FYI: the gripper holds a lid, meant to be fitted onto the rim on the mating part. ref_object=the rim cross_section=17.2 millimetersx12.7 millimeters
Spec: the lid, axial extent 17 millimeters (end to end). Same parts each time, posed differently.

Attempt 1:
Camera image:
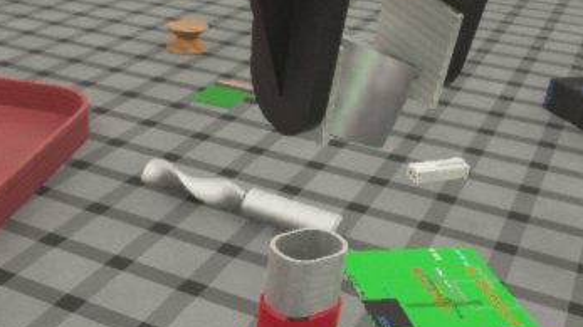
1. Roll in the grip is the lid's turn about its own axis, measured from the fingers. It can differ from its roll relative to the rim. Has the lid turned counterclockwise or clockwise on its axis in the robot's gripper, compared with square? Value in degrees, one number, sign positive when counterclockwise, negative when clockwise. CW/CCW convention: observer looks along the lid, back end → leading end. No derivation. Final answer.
0
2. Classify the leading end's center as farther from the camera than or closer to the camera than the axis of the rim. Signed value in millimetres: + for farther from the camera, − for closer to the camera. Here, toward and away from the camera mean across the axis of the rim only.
+2.5
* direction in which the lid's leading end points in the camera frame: [-0.36, 0.85, 0.38]

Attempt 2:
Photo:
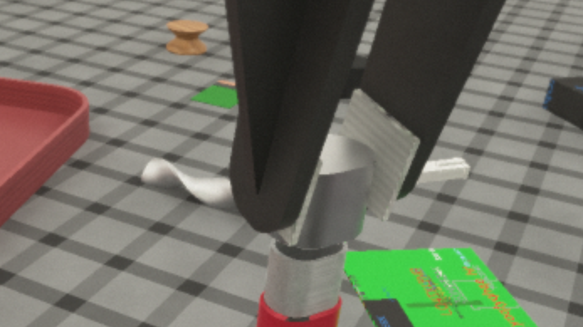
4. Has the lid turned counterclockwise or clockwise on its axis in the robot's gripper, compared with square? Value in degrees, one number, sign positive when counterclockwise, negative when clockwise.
0
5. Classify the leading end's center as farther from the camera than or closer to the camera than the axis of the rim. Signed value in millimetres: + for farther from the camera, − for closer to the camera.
0.0
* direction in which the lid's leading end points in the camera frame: [-0.04, 0.85, 0.53]

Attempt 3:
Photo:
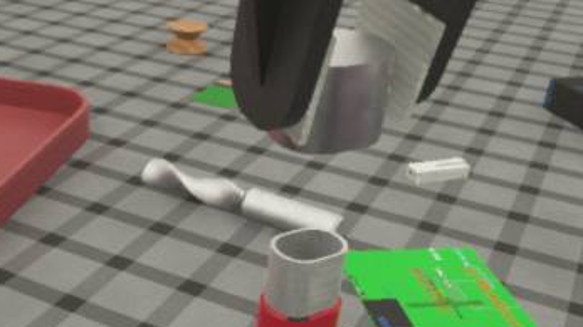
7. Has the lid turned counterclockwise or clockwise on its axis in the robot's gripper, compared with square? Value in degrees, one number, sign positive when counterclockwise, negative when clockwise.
-7
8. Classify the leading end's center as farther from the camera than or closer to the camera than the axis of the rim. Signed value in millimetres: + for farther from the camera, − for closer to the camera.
-5.2
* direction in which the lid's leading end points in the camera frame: [-0.02, 0.82, 0.58]

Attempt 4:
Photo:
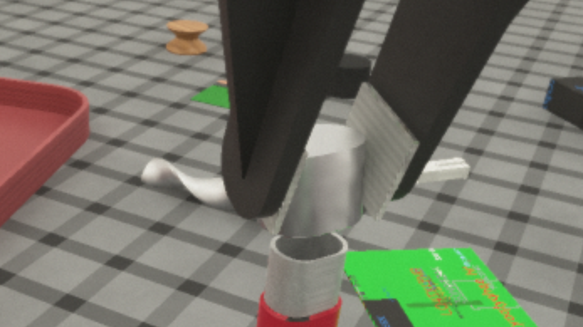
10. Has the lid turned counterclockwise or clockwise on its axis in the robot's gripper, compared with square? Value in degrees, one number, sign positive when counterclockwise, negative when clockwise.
-1
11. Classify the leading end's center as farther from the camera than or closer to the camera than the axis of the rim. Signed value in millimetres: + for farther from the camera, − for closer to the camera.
-2.5
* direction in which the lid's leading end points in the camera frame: [0.07, 0.88, 0.46]

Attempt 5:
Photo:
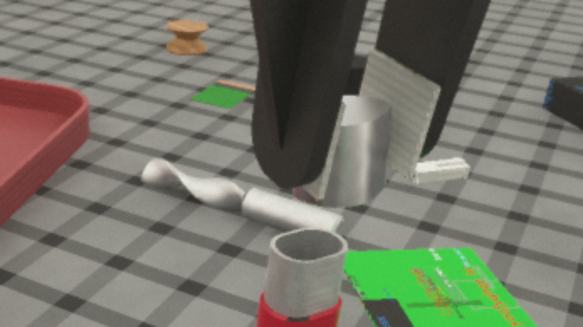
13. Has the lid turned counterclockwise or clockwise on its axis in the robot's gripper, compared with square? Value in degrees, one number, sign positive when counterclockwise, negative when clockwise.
+29
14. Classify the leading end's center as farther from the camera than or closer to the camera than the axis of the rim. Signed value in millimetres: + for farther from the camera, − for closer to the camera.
+3.8
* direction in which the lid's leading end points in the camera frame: [0.06, 0.89, 0.44]

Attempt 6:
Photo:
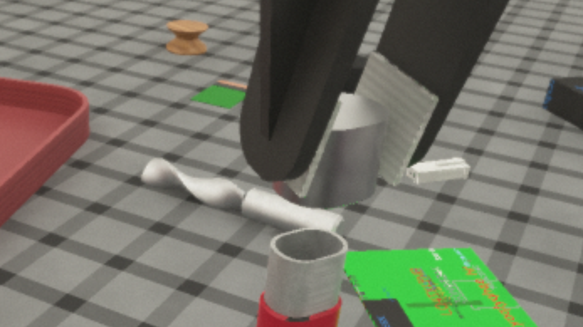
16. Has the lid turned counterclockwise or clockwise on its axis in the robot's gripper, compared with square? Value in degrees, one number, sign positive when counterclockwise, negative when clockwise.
0
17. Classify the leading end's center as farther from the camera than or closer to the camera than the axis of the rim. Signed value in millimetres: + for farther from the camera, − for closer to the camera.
+1.3
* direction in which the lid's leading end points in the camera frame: [-0.03, 0.84, 0.54]

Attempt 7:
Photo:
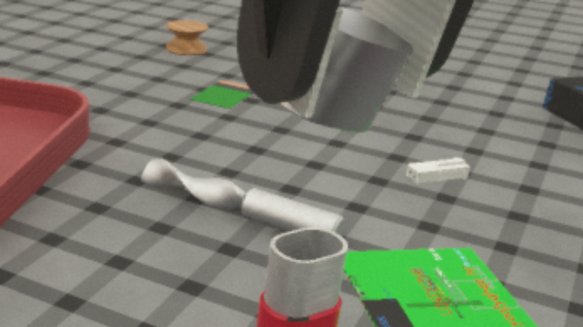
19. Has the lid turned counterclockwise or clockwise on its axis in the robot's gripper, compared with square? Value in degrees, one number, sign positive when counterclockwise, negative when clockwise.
-11
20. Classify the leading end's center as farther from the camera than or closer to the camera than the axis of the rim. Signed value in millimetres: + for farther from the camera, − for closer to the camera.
-1.8
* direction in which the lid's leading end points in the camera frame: [-0.36, 0.77, 0.53]

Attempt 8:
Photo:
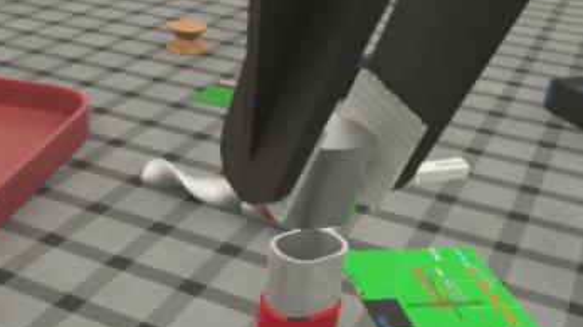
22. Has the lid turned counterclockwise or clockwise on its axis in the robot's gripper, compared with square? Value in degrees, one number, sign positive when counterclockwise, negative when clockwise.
0
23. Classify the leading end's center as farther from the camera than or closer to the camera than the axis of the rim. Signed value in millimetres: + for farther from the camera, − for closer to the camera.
-8.1
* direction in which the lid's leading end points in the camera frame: [-0.18, 0.84, 0.51]
